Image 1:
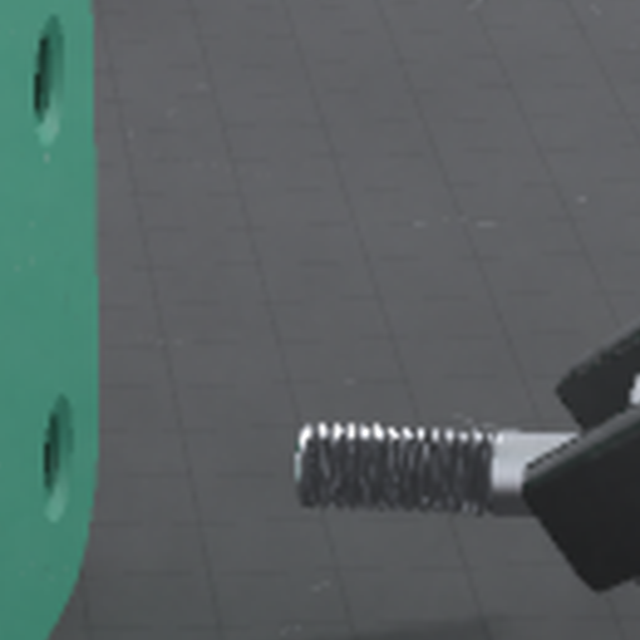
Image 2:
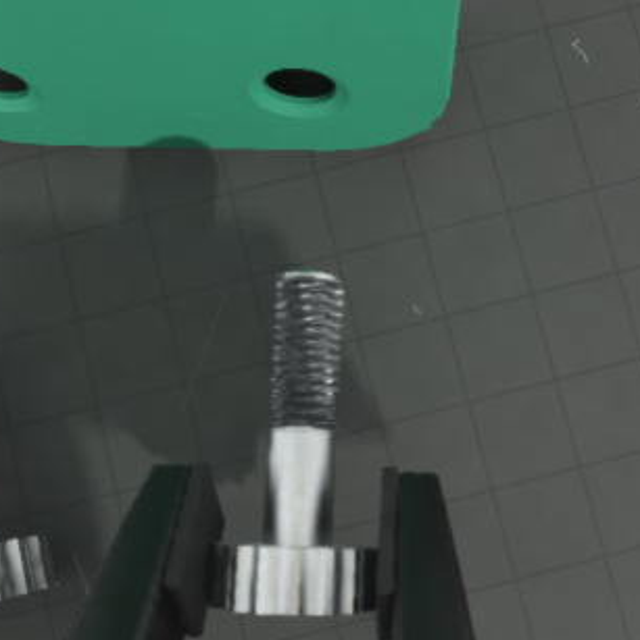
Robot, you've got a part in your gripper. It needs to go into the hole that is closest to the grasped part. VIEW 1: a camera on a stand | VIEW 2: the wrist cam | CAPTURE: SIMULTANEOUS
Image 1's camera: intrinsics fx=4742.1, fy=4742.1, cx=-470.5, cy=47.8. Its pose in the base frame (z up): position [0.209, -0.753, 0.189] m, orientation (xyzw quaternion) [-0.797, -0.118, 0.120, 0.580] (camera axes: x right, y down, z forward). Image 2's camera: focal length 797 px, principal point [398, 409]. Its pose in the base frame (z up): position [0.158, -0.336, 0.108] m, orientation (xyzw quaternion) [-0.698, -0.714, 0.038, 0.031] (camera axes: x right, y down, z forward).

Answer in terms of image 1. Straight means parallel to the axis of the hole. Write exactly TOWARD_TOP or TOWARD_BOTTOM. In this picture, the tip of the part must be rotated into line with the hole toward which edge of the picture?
TOWARD_TOP
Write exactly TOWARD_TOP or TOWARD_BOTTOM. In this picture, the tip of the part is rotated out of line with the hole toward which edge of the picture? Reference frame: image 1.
TOWARD_BOTTOM
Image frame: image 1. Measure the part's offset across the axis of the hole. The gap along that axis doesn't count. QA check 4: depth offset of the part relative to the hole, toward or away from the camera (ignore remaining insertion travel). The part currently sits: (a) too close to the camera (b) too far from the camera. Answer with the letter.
b
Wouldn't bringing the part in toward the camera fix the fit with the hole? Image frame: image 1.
Yes
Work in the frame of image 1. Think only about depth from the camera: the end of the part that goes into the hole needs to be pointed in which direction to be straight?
Toward the camera
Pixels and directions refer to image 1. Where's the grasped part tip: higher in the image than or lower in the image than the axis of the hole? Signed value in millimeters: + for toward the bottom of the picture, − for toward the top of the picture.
-1.0
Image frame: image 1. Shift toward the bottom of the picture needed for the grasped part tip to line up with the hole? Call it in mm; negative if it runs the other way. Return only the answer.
1.0
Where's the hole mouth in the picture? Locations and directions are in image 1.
[58, 458]
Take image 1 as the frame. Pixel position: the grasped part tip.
[304, 466]
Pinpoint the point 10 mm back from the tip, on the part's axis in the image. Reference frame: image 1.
[412, 470]
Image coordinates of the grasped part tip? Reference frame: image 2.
[310, 280]
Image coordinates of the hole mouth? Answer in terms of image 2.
[299, 94]
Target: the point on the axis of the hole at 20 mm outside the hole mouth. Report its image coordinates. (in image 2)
[293, 257]
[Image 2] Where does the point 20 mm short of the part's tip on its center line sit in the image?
[301, 451]
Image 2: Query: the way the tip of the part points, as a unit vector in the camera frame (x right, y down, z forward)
[0.03, -0.99, 0.14]
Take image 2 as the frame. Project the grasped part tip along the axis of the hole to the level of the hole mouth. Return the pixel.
[316, 93]
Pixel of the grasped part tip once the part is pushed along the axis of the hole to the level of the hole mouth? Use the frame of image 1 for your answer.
[63, 447]
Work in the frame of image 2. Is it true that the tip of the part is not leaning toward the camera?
Yes
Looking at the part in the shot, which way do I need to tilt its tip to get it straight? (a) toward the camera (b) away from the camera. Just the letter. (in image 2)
a
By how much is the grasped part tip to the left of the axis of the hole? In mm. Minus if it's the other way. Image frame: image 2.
-2.1
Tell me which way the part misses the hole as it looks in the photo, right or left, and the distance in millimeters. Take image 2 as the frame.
Right, 2.1 millimeters
